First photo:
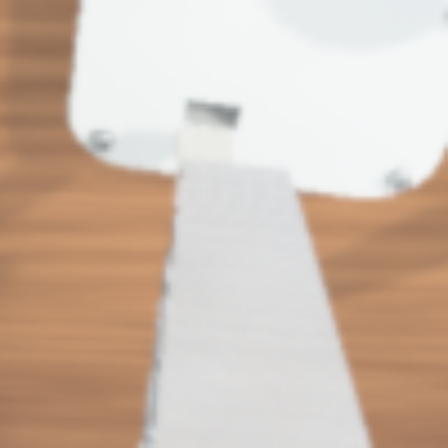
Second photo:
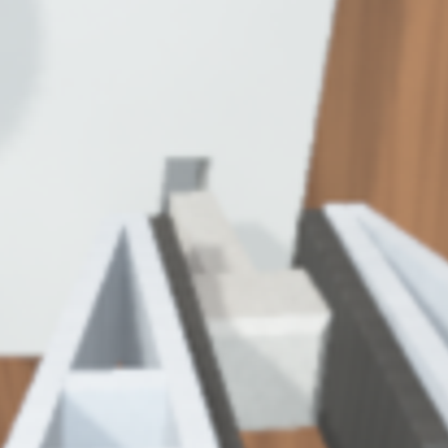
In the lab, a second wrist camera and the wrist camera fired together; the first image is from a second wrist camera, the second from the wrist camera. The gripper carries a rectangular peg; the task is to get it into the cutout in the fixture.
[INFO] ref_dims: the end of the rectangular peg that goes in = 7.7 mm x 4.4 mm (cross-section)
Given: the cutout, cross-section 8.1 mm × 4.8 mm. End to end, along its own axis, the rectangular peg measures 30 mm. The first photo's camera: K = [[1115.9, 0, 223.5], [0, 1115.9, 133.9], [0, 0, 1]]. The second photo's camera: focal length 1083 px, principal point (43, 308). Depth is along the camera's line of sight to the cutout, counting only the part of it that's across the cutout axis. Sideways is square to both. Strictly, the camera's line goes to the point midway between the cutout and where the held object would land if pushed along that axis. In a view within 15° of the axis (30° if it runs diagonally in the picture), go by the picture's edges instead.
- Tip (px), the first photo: (202, 136)
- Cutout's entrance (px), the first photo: (210, 116)
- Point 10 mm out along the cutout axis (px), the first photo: (209, 161)
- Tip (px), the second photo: (189, 225)
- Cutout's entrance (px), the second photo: (186, 193)
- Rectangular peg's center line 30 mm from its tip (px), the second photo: (260, 381)
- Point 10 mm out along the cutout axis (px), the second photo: (201, 238)
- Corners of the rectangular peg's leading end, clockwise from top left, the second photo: (169, 192), (212, 190), (208, 257), (167, 260)
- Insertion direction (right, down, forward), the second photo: [-0.05, -0.54, 0.84]
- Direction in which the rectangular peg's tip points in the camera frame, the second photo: [-0.07, -0.48, 0.87]
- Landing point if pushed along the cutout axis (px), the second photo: (181, 203)
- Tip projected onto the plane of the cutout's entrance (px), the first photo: (203, 113)
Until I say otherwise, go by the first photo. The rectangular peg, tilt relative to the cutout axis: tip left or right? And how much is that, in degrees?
Unclear from this view: somewhere between 25.0° left and 5.0° right. I'd look again from closer, or from another side.
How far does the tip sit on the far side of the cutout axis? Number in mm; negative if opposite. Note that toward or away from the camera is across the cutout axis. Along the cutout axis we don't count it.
-0.5
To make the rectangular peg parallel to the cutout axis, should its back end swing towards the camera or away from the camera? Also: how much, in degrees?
Can't tell exactly from this view: probably between 23.0° towards and 6.0° away. I'd look again from closer, or from another side.
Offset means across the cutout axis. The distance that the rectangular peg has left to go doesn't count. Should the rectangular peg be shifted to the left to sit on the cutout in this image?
No
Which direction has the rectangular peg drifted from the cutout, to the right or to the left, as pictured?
It has drifted to the left.
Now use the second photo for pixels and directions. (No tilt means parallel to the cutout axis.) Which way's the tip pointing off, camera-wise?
Away from the camera.
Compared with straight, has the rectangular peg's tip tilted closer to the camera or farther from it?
Farther from the camera.
